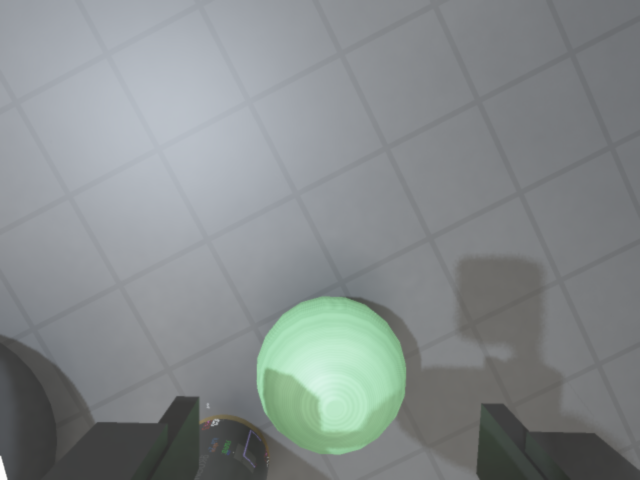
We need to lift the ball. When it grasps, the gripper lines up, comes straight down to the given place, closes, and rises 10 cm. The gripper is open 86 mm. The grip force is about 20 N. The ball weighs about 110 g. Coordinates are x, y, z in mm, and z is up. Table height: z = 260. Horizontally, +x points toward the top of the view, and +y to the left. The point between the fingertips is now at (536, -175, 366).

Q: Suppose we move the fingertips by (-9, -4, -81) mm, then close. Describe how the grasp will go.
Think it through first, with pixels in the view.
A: Open fingertips: (252, 356) and (420, 361)
Their height above the table: 24 mm
Way in: clear.
The fingers overlap it by 47 mm from their tips.
Width at the pads: 70 mm
Once gripped, the pads press on it head-on.
Weight: about 110 g
Center of mass: (331, 370), 2 mm horizontally from the middle of where it's gripped
The pads can hold that.
Answer: It's held firmly, and lifts cleanly.

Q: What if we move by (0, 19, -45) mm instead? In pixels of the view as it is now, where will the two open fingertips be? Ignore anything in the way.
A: (185, 369) and (389, 374)

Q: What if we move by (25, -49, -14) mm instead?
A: (354, 334) and (604, 341)

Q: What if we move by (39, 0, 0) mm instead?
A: (196, 305) and (481, 313)

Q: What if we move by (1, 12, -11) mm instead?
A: (173, 408) and (429, 413)
